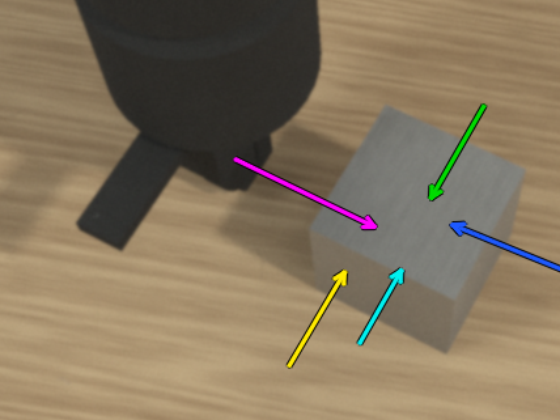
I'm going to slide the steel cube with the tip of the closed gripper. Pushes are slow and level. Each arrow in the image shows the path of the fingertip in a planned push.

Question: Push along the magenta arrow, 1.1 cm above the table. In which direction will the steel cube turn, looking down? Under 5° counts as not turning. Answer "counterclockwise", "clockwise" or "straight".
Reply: straight

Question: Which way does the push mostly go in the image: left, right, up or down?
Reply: right
